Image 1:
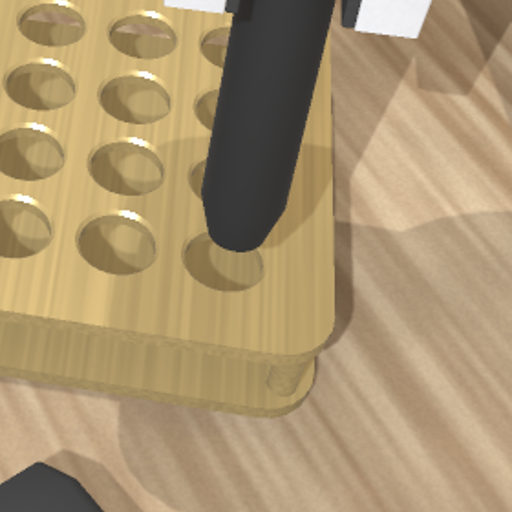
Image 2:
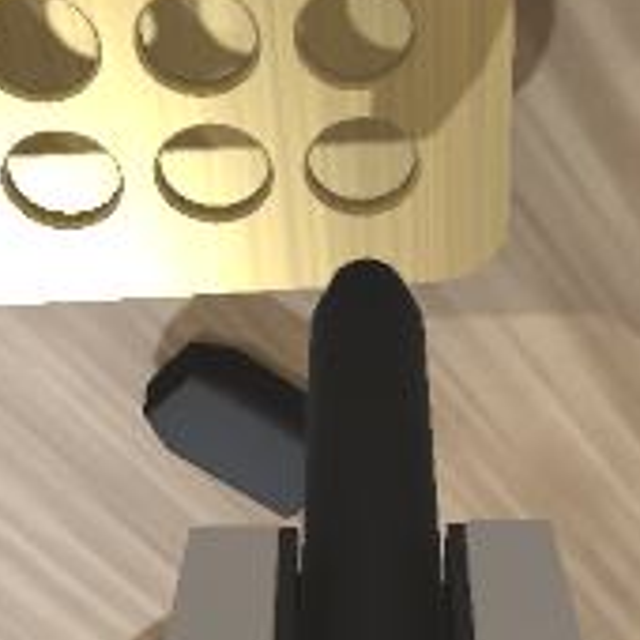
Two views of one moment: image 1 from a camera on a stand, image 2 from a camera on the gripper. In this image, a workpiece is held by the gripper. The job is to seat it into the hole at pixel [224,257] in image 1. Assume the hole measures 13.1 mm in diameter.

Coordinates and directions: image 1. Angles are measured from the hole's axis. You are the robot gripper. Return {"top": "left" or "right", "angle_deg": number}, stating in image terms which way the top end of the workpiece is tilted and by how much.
{"top": "left", "angle_deg": 2}
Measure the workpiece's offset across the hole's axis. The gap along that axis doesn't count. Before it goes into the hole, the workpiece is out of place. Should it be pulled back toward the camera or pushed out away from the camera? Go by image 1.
Pushed out
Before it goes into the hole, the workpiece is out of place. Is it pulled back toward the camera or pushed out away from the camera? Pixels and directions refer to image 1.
Pulled back
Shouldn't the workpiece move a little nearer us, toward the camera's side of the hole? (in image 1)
No
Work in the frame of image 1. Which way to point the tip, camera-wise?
Away from the camera.
